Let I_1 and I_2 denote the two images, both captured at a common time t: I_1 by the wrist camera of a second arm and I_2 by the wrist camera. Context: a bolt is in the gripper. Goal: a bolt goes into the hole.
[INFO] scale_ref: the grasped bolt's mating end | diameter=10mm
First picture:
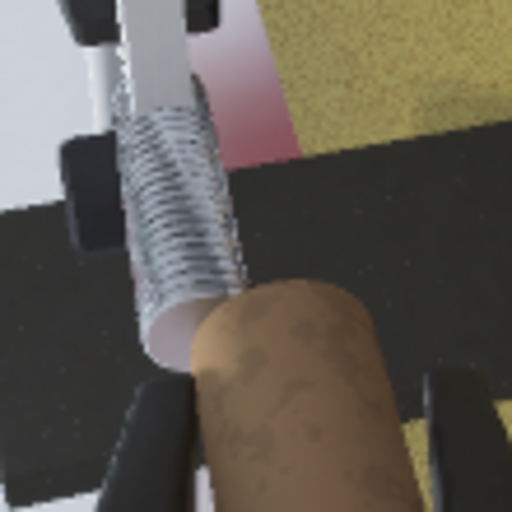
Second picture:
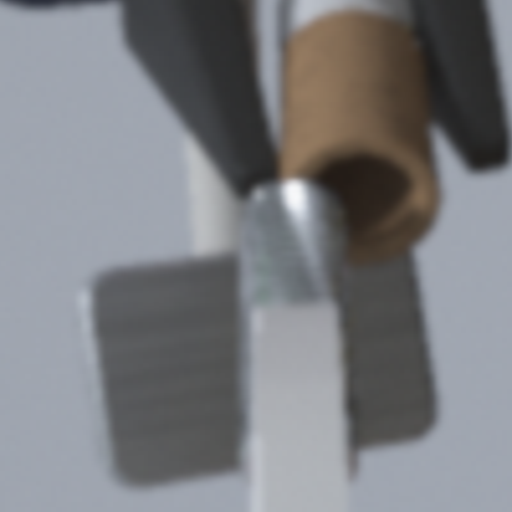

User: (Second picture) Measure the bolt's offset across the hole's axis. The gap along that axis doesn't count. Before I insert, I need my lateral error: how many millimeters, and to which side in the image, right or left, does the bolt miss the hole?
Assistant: 7 mm, left
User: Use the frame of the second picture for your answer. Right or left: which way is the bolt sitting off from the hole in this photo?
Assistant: left
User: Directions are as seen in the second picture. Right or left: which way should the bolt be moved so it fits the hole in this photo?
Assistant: right
